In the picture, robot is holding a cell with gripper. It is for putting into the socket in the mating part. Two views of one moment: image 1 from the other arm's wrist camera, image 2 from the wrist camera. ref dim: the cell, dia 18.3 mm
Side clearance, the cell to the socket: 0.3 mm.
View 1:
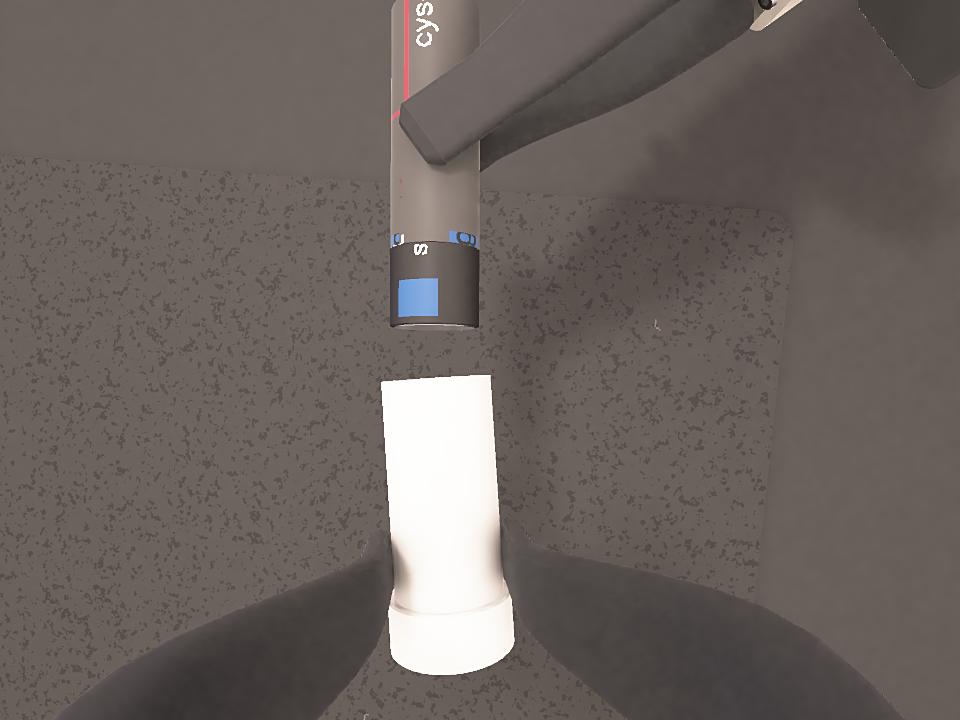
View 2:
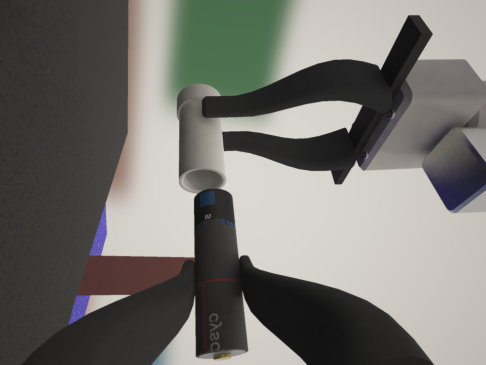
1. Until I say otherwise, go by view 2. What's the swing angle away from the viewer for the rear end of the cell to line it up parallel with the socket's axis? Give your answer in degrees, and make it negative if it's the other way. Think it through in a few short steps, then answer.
If it were straight, the cell would be seen about 60° from end-on
It's seen about 56° from end-on
Its rear end leans 60 - 56 = 4° toward the viewer, so its tip points away from the viewer
Answer: +4

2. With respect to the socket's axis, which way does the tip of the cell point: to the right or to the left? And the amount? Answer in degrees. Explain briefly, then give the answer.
Tip at (213, 199)
50 mm back along its center line: (219, 309)
If it were straight, that would be at (219, 311)
The difference has a component of 0.2 px to the left
At about 2.64 px/mm, that's 0.2 / 2.64 = 0.1 mm
Its rear end leans asin(0.1 / 50) = 0° that way
Answer: 0 deg

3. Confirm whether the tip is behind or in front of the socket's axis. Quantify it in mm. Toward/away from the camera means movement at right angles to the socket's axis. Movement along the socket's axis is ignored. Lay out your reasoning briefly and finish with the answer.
View 2: tip at (213, 199), socket at (202, 181)
View 1: tip at (434, 328), socket at (436, 378)
Let g be the gap along the axis, d the offset away from view 2's camera, and s the offset to the right in view 2
s ≈ 4.7 mm
In view 2 it looks 8.4 mm out along the axis: 0.84 g + 0.55 d - 0.01 s = 8.4
In view 1 it looks 0.4 mm across the axis (right is positive): -1.0 d - 0.02 s = 0.4
Solving: g = 10.4 mm, d = -0.5 mm
Answer: In front, 0.5 mm
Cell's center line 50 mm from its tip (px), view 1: (435, 86)
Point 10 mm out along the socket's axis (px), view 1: (433, 331)
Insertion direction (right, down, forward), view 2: [-0.10, -0.84, 0.53]
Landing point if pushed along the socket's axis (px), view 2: (212, 180)
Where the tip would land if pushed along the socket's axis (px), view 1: (437, 378)
